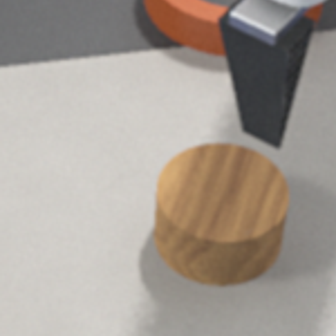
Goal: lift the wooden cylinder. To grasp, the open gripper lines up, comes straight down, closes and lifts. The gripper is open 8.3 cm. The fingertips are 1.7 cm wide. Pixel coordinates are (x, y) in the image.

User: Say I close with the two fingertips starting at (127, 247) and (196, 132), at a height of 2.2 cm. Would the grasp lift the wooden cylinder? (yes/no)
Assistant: no
